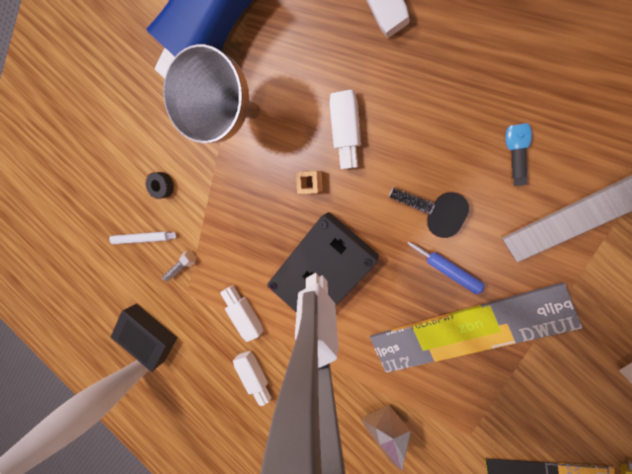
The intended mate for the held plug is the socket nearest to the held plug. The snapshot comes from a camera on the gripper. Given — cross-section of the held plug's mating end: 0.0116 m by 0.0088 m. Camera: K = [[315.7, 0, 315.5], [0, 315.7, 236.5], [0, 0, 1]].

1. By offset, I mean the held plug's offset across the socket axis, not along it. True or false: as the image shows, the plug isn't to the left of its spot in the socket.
True
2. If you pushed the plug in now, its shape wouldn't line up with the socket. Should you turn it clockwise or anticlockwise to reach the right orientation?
Turn it anticlockwise.
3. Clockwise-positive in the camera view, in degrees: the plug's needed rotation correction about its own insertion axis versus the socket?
-21°
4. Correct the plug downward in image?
No
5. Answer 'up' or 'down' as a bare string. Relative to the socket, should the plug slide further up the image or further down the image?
up
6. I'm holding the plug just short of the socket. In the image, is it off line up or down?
down
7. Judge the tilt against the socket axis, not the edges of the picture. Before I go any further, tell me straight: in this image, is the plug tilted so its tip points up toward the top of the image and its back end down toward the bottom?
Yes
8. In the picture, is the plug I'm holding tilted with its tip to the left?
Yes
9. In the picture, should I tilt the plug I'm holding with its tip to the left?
No
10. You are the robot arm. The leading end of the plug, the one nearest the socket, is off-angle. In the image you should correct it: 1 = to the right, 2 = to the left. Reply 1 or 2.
1
